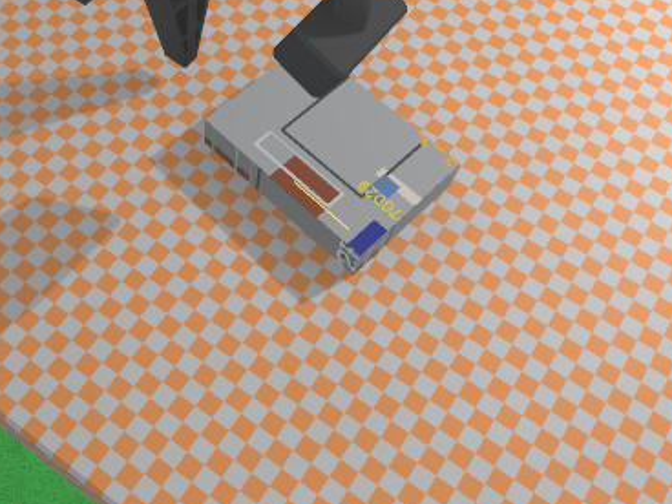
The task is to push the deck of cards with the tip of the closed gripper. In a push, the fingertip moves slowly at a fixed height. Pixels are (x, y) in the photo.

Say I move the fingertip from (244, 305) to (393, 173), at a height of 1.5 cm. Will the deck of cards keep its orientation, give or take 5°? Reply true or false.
false
